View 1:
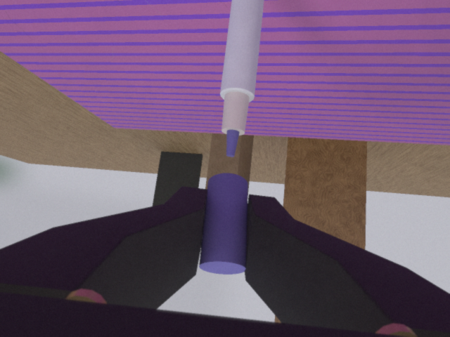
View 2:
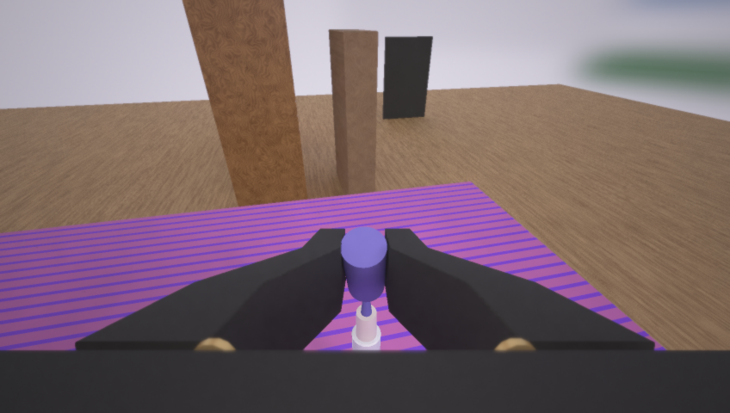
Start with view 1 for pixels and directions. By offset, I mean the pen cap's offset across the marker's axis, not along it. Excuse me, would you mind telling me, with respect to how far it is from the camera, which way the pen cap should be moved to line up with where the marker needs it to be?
Farther from the camera
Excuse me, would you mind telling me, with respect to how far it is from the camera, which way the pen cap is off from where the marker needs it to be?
Too near the camera
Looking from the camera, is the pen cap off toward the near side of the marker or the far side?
Near side
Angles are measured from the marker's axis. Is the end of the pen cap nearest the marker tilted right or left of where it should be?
left
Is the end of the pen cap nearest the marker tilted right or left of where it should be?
left
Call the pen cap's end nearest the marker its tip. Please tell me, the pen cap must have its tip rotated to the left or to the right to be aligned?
To the right.
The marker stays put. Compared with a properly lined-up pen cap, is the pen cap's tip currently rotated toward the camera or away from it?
The tip is rotated 21° away from the camera.
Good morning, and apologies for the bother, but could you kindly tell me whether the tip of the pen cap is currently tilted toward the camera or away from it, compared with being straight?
Away
